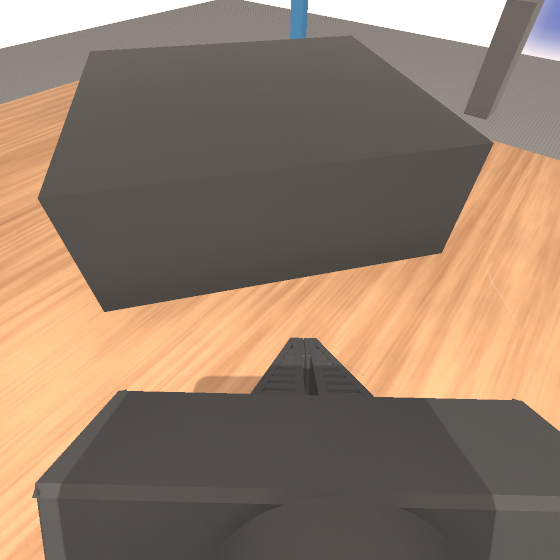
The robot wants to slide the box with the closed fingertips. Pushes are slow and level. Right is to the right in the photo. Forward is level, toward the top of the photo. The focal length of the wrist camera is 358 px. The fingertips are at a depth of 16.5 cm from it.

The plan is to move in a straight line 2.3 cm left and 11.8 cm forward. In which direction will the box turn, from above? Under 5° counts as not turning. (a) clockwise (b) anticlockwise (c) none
c
